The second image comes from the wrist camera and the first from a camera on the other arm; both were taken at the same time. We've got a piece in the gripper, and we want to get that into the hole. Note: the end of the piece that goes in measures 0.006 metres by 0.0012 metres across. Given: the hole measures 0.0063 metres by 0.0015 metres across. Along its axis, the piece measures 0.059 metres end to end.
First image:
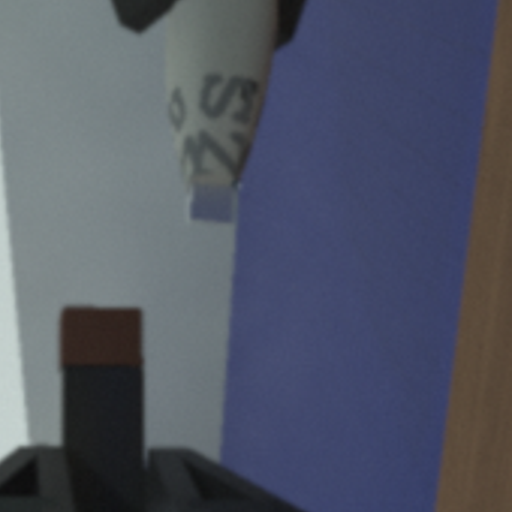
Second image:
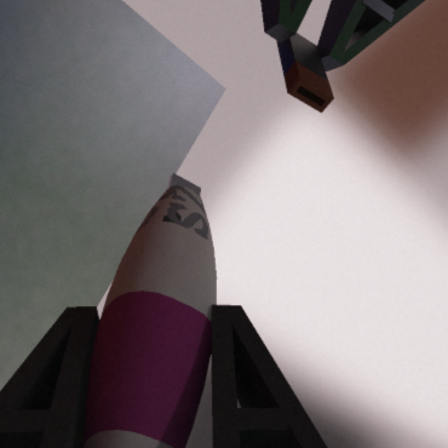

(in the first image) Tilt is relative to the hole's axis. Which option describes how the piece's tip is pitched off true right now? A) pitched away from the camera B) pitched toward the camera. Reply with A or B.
B
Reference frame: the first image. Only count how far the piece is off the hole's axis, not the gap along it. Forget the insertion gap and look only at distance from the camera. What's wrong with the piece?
Too far from the camera.
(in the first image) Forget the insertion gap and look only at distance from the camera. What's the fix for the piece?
Move it toward the camera.
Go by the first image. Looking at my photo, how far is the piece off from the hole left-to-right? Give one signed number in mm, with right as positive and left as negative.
+13.4 mm
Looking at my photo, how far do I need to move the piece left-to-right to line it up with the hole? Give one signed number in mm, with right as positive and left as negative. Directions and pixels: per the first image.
-13.4 mm
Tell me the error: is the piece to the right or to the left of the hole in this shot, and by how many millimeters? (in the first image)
To the right, 13.4 millimeters
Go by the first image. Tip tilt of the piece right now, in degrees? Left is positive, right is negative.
+4°
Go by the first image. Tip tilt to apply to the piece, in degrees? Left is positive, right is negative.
-4°
